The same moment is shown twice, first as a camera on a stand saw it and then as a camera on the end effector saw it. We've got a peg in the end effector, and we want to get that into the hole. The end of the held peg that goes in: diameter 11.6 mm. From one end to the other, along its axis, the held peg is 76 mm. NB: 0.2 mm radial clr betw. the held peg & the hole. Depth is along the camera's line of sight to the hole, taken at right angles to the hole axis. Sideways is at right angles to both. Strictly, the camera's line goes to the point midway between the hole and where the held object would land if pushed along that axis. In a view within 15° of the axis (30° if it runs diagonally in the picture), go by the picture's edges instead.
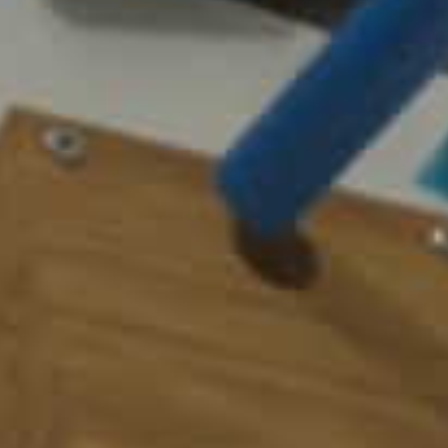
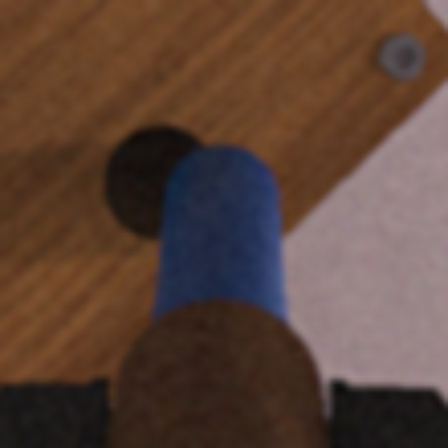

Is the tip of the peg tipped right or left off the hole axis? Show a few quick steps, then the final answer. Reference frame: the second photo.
Tip at (222, 198)
50 mm back along its center line: (218, 414)
If it were straight, that would be at (281, 374)
The difference has a component of 71.7 px left
At about 13.29 px/mm, that's 71.7 / 13.29 = 5.4 mm
Its back end leans asin(5.4 / 50) = 6° that way, so its tip points right
Final answer: Right
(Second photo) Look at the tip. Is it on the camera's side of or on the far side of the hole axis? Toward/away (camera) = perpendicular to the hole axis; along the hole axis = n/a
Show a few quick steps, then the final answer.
The second photo: tip at (222, 198), hole at (160, 182)
The first photo: tip at (251, 196), hole at (276, 251)
Let g be the gap along the axis, d the offset away from the second photo's camera, and s the offset to the right in the second photo
s ≈ 5.7 mm
In the second photo it looks 3.1 mm out along the axis: 0.25 g + 0.97 d - 0.05 s = 3.1
In the first photo it looks 3.2 mm out along the axis: 0.8 g + 0.59 d - 0.1 s = 3.2
Solving: g = 2.6 mm, d = 2.8 mm
Final answer: Far side
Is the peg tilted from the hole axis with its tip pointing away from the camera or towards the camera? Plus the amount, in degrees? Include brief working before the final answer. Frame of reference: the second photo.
Tip at (222, 198)
50 mm back along its center line: (218, 414)
If it were straight, that would be at (281, 374)
The difference has a component of 20.1 px away from the camera
At about 13.25 px/mm, that's 20.1 / 13.25 = 1.5 mm
Its back end leans asin(1.5 / 50) = 2° that way, so its tip points towards the camera
Final answer: Towards, 2°
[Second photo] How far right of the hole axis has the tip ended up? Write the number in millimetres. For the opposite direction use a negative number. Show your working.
Tip at (222, 198), hole at (160, 182)
Gap along the axis ≈ 2.6 mm
Pushed straight in, it lands at (219, 191)
Its miss has a component of 54.8 px right
Scale that way ≈ 9.68 px/mm
Offset = 54.8 / 9.68 = 5.7 mm
Final answer: 5.7
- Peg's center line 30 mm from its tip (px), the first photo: (409, 28)
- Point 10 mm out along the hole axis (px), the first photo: (319, 194)
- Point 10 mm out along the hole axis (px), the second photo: (166, 208)
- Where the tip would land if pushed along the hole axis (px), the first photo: (240, 211)
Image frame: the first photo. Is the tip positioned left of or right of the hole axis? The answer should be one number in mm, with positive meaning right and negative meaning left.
-6.0
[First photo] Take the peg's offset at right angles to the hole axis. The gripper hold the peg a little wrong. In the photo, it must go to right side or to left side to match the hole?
Right side
